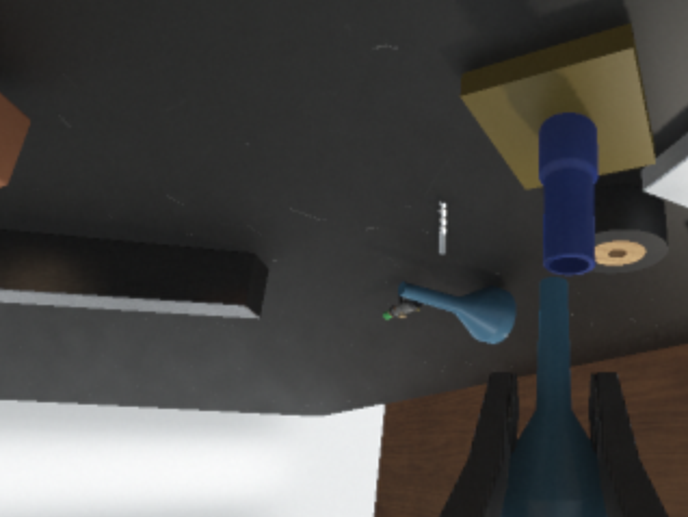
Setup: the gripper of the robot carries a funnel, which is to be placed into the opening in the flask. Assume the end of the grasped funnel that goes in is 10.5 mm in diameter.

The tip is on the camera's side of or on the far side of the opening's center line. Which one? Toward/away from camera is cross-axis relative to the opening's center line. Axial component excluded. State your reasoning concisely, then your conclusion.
Tip at x=553, y=281, opening at x=569, y=265
Gap along the axis ≈ 3.6 mm
Pushed straight in, it lands at x=553, y=271
Its miss has a component of 5.3 px away from the camera
Scale that way ≈ 1.3 px/mm
Offset = 5.3 / 1.3 = 4.1 mm
Answer: far side
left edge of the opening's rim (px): x=549, y=265
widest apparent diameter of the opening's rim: 40 px
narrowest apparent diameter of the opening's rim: 16 px
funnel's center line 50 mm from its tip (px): x=553, y=447
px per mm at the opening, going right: 3.3
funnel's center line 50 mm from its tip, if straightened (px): x=553, y=447
